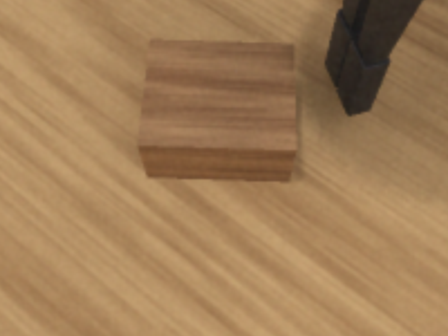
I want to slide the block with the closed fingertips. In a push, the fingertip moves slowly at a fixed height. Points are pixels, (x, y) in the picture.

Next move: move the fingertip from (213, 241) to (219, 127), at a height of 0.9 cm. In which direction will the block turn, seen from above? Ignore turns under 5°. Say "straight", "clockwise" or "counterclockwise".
straight

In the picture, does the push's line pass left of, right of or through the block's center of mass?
Through it

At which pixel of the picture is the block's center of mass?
(220, 111)

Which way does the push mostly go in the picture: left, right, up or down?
up
